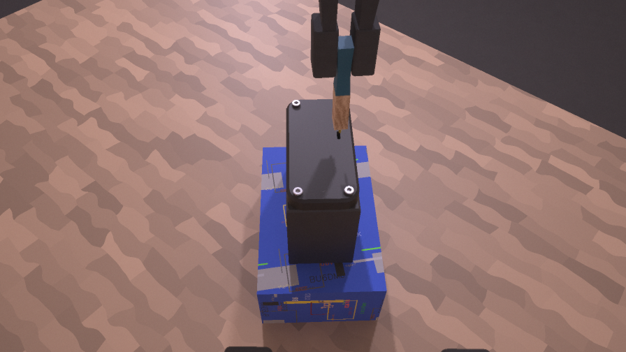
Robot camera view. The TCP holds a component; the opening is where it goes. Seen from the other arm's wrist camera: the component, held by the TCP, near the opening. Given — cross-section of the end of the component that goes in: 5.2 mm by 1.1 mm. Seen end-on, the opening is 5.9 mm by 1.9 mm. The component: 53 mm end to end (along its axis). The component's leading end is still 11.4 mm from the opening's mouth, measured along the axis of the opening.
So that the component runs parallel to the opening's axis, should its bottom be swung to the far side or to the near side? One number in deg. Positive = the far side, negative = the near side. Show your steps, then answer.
Bottom at (339, 129)
50 mm back along its center line: (344, 49)
If it were straight, that would be at (346, 46)
The difference has a component of 2.4 px to the near side
At about 1.45 px/mm, that's 2.4 / 1.45 = 1.7 mm
Its tail end leans asin(1.7 / 50) = 2° that way, so its bottom points to the far side
Answer: -2
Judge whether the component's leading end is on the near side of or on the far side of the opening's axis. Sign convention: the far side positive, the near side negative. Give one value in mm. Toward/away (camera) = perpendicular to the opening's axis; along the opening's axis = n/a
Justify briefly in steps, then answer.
Bottom at (339, 129), opening at (338, 135)
Gap along the axis ≈ 11.4 mm
Pushed straight in, it lands at (338, 144)
Its miss has a component of 9.5 px to the near side
Scale that way ≈ 1.39 px/mm
Offset = 9.5 / 1.39 = 6.8 mm
Answer: -6.8
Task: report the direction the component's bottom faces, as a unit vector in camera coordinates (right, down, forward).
[0.00, 0.60, 0.80]
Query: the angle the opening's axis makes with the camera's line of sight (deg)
44
